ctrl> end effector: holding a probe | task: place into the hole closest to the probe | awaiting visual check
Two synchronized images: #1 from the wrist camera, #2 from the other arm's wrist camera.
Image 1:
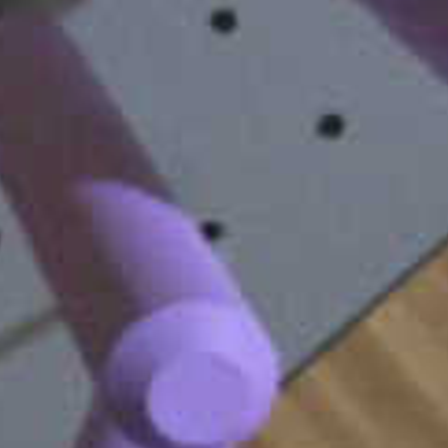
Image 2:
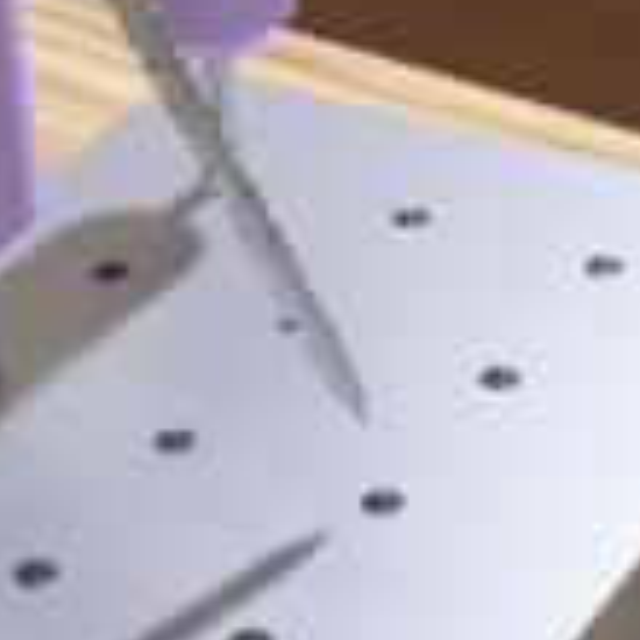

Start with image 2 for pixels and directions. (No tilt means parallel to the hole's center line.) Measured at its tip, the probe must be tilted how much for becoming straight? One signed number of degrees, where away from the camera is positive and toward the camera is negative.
-3.7°

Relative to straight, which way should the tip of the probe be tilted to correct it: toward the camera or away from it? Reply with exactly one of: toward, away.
toward

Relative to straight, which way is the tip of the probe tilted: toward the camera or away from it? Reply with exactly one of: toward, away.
away

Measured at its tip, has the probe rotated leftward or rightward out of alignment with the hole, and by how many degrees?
Rightward, 20.8°

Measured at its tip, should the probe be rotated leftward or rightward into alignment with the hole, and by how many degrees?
Leftward, 20.8°

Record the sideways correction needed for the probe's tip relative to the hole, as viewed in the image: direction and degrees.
Left, 20.8°

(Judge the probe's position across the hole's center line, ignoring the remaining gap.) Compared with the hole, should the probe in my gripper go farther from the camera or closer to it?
It should go closer to the camera.
